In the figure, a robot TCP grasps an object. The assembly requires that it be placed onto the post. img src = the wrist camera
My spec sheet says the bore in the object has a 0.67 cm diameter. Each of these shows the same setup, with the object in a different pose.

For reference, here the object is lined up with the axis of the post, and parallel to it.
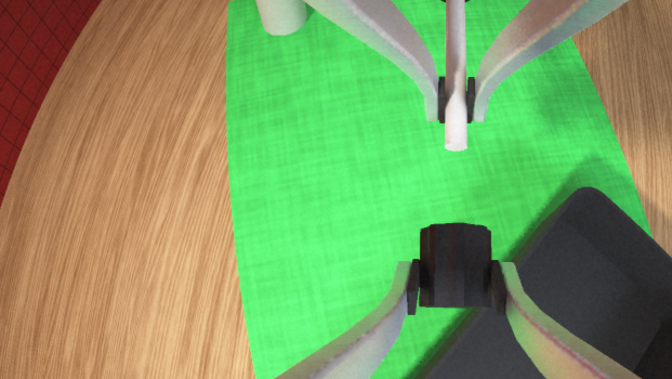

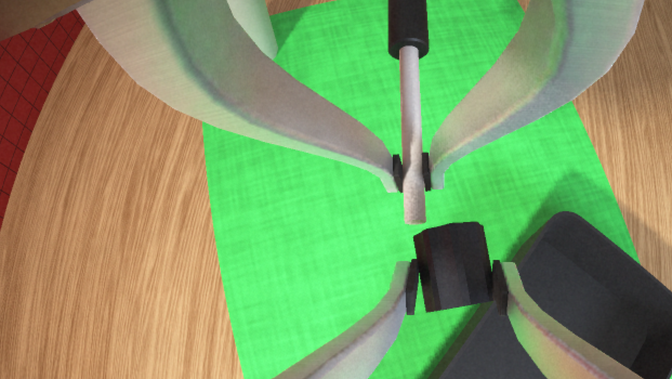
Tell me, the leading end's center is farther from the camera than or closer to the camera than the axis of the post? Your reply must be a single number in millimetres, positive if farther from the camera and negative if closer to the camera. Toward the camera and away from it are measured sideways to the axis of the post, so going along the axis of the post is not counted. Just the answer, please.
-8.0
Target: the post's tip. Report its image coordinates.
(415, 222)

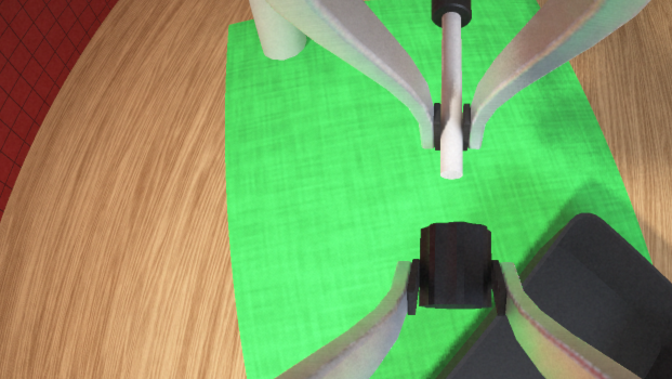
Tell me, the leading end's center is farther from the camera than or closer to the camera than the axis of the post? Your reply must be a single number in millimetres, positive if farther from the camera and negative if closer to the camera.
0.6
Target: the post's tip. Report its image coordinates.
(451, 174)
